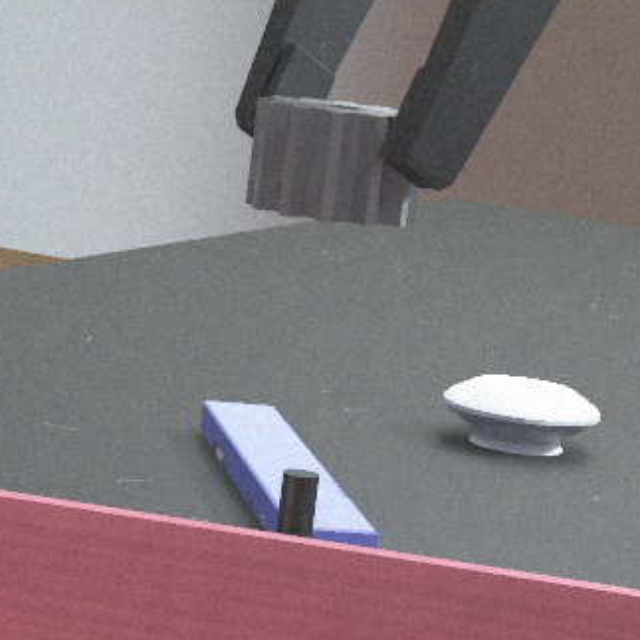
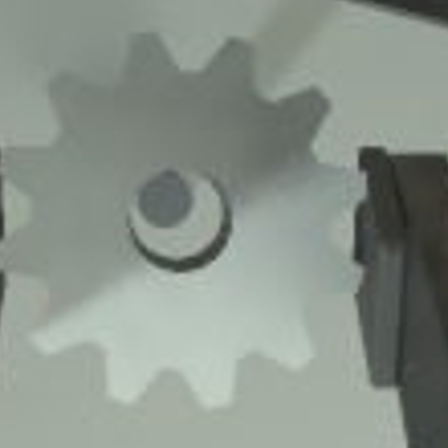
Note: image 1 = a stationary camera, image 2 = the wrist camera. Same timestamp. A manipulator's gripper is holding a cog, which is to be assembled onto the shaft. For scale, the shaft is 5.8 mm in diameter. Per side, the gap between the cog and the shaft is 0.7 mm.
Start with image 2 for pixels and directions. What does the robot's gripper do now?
It's lined up and straight, so guide it straight on.
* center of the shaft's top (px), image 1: [301, 473]
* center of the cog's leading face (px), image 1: [330, 213]
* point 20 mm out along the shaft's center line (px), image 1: [316, 349]
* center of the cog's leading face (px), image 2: [176, 212]
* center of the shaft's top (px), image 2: [164, 200]
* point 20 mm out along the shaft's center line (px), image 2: [167, 206]
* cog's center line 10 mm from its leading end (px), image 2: [178, 217]
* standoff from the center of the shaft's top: 41.6 mm
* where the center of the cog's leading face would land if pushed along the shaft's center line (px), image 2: [169, 197]
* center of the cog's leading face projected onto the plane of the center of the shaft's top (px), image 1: [298, 472]
